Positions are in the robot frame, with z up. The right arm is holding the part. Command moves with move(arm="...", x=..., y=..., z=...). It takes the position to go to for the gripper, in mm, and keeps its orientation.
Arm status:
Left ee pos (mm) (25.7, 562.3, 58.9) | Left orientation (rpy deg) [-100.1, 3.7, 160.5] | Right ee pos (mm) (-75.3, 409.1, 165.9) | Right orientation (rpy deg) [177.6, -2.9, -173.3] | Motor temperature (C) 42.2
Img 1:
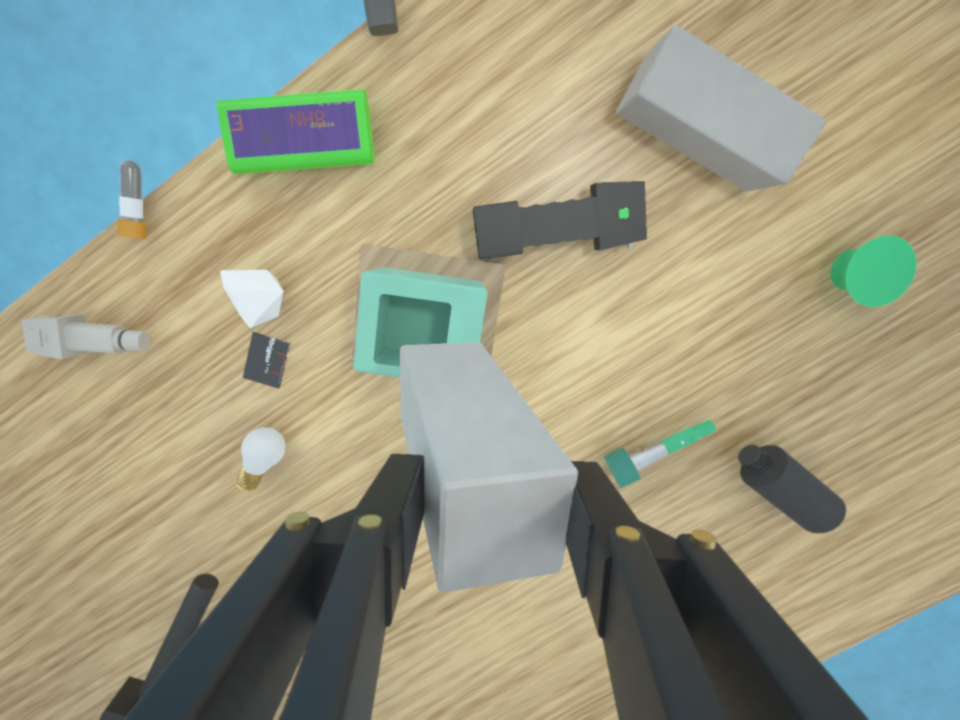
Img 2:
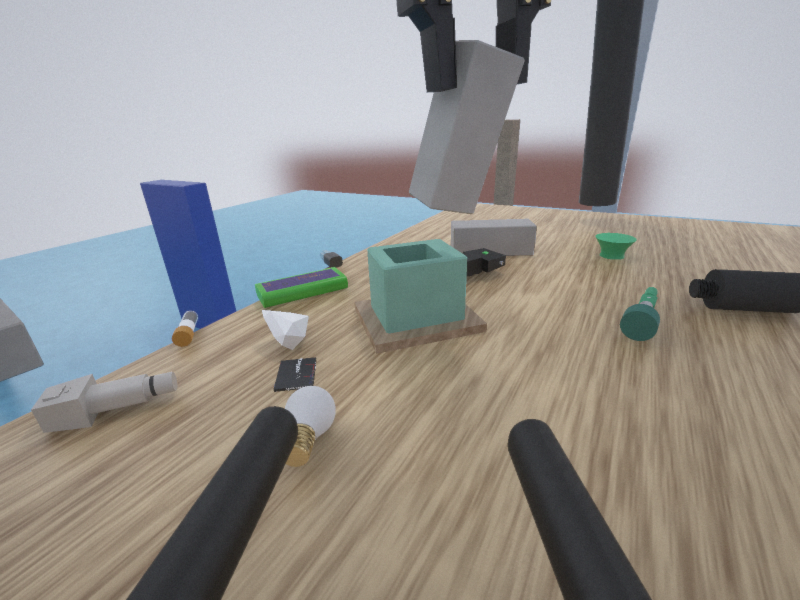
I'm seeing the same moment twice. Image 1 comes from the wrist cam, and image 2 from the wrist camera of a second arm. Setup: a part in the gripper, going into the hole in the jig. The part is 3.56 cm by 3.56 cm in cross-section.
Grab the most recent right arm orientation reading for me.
[177.6, -2.9, -173.3]
